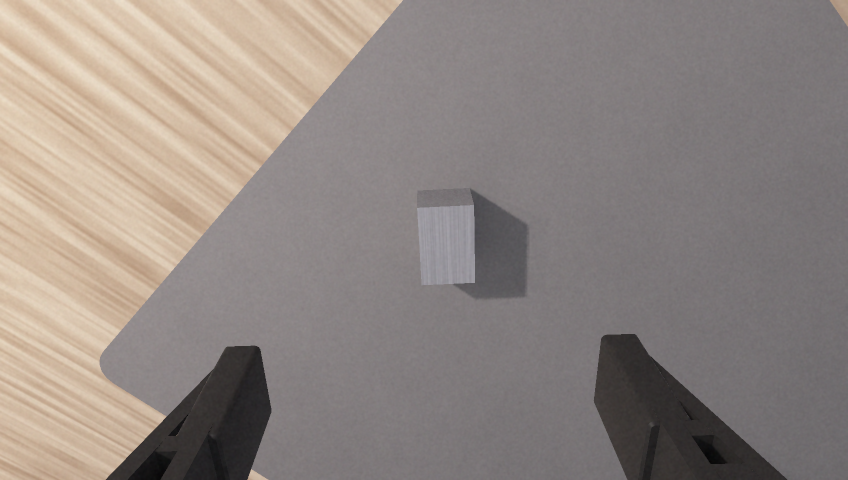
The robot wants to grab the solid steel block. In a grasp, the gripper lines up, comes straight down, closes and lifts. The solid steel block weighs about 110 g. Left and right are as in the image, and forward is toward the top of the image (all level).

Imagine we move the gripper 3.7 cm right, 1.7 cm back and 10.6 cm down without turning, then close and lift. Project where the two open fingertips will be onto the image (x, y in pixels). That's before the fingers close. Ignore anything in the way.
(426, 248) and (604, 242)

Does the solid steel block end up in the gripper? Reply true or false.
false

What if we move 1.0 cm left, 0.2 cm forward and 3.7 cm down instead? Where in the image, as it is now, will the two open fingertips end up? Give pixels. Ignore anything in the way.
(262, 290) and (522, 282)

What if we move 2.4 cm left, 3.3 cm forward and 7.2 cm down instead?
(234, 149) and (465, 141)
